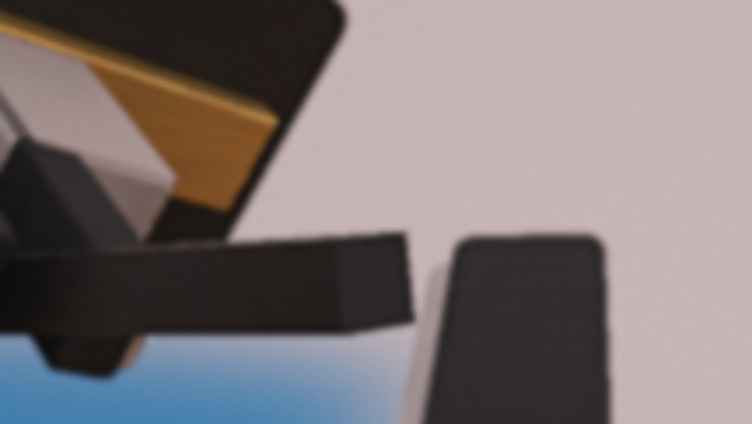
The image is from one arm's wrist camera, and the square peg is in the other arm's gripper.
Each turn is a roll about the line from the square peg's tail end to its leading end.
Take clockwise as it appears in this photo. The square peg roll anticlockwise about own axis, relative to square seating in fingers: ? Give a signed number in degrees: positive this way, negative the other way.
18
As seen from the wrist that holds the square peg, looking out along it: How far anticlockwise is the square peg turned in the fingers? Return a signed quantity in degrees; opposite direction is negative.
-18
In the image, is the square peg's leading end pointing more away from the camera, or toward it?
Toward
